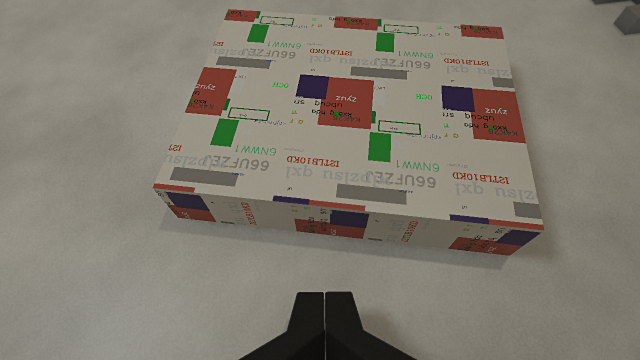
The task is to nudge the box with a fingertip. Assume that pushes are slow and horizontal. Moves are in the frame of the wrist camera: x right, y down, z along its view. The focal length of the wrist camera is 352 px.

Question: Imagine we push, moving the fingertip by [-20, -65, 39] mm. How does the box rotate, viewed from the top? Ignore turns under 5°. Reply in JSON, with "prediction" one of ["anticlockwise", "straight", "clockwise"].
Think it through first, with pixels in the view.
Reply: The push goes from [324, 307] to [279, 127].
In the view, it goes mostly up.
The center of mass is at [350, 116]. Projected to the push's height, it's at [350, 111].
The push's line passes left of the center of mass.
Pushing up, left of the center of mass, turns it clockwise.
Answer: {"prediction": "clockwise"}
